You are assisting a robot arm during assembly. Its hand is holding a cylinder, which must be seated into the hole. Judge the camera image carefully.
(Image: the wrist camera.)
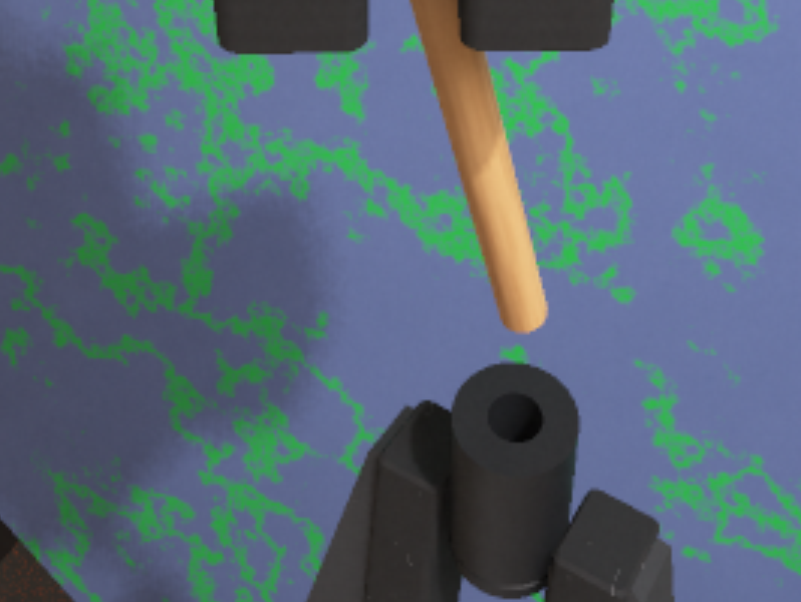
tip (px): [523, 311]
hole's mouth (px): [515, 417]
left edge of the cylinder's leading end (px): [499, 311]
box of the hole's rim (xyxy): [487, 393, 543, 442]
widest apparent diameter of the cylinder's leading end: 48 px
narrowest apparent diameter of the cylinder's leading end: 42 px
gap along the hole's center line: 16.7 mm
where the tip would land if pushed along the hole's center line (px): [516, 415]
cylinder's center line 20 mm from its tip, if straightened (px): [532, 163]
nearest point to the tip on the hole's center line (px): [521, 312]
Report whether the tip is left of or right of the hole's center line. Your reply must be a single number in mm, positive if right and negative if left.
0.1
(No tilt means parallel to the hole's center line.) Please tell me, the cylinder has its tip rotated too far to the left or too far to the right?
Too far to the right.
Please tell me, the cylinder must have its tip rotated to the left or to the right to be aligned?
To the left.
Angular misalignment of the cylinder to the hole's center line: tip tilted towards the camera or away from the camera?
away
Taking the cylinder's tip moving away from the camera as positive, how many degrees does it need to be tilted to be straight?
-6°
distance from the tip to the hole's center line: 0.3 mm
